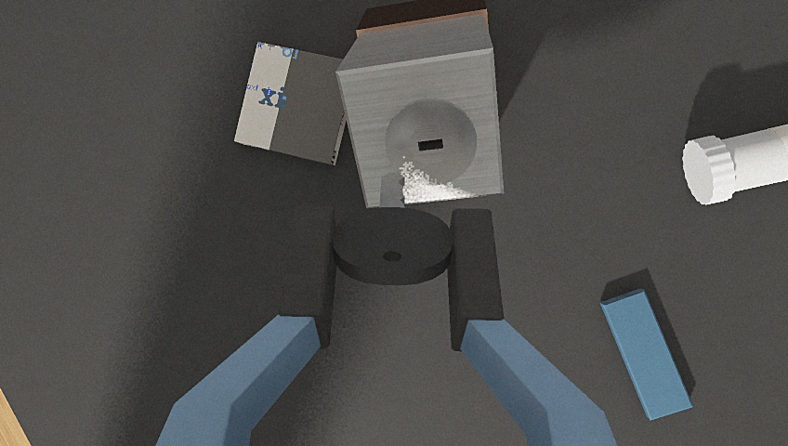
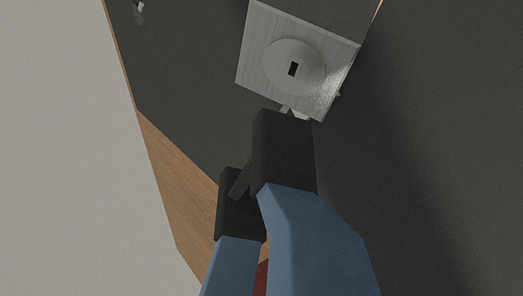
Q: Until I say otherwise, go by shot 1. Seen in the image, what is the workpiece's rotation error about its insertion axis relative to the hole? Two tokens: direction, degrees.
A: clockwise 11
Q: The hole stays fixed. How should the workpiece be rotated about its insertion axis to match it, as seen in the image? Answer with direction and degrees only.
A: counterclockwise 11 degrees
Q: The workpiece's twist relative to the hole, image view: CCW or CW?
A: CW
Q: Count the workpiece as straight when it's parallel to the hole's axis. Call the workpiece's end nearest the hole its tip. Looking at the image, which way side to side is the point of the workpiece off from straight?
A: Left
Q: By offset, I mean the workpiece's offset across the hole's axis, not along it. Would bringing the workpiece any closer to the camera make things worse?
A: No
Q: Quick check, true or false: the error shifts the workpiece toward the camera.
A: False
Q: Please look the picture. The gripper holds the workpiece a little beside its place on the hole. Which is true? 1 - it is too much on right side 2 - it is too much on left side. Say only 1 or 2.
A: 2
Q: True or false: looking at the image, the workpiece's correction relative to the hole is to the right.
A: True
